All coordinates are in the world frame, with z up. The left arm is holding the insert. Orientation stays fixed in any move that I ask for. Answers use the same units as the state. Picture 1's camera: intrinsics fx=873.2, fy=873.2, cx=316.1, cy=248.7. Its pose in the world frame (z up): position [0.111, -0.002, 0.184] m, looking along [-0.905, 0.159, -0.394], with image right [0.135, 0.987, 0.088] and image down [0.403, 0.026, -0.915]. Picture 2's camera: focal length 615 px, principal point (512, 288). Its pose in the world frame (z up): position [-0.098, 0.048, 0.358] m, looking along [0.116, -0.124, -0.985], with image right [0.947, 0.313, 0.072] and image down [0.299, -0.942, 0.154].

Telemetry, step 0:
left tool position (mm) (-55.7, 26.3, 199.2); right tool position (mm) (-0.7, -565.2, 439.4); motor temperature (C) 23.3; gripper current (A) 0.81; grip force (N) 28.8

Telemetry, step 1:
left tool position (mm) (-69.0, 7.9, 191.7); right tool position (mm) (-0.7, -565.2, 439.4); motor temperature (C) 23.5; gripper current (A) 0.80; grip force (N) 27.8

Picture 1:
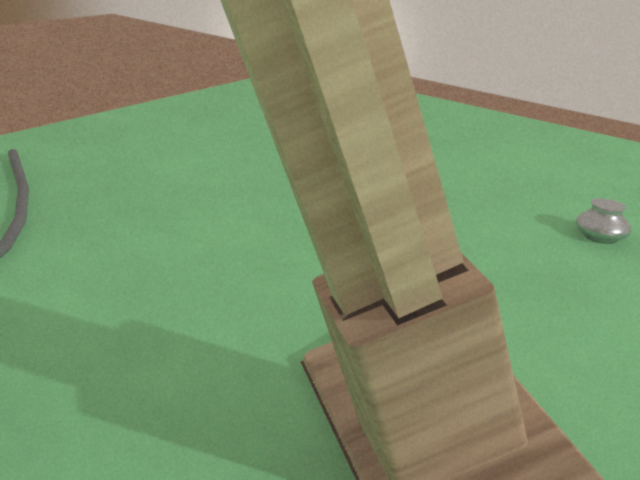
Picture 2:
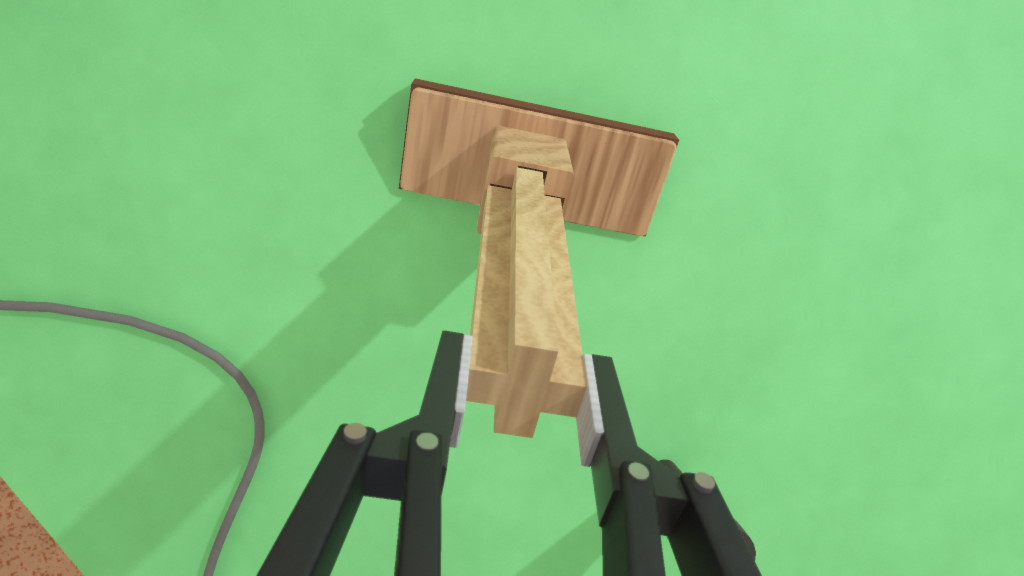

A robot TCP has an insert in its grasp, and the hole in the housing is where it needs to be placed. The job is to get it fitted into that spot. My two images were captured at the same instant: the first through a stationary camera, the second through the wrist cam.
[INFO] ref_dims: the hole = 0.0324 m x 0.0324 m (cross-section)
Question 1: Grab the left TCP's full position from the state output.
(-69.0, 7.9, 191.7)
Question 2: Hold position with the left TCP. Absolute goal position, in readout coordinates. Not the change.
(-69.0, 7.9, 191.7)
